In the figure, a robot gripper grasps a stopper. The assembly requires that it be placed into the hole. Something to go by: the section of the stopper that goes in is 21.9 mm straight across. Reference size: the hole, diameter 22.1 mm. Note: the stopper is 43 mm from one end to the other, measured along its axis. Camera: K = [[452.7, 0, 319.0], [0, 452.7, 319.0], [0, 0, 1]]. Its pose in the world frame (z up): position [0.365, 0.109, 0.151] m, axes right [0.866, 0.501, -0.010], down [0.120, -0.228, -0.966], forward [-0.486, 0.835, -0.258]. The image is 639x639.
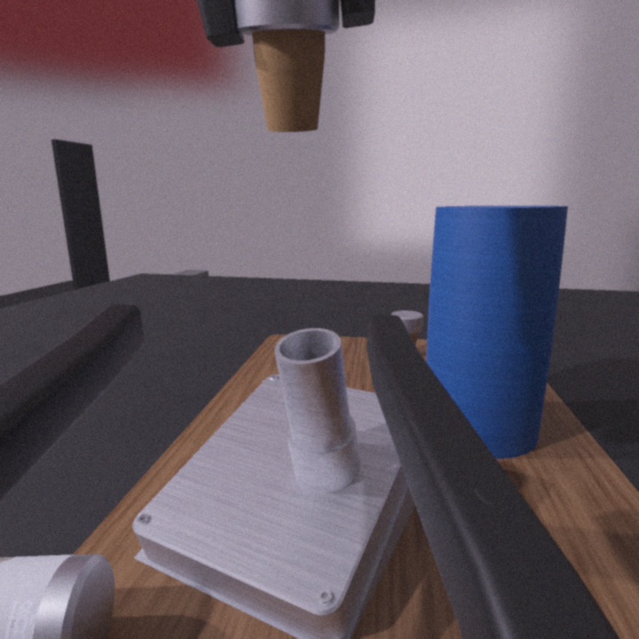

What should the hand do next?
Swing the stopper's back end 6° to the left, pivoting on its tip. Move the stopper 6.2 mm to the left and 11.3 mm toward the viewer. Then guide it straight in.
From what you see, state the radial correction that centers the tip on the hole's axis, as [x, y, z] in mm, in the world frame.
[1.1, -12.4, -3.2]
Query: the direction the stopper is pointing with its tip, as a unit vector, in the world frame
[-0.11, 0.20, -0.97]
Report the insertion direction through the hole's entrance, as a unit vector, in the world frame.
[-0.01, 0.25, -0.97]
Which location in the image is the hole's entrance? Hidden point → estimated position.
(307, 344)
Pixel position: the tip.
(292, 129)
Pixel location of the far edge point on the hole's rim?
(306, 331)
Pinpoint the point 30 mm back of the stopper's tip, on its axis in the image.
(288, 21)
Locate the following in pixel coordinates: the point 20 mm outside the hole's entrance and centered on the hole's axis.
(300, 298)
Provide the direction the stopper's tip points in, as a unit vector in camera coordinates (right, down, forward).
[0.02, 0.88, 0.48]
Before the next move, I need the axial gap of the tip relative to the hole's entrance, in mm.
76.2 mm
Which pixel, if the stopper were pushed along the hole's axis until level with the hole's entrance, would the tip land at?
(320, 328)
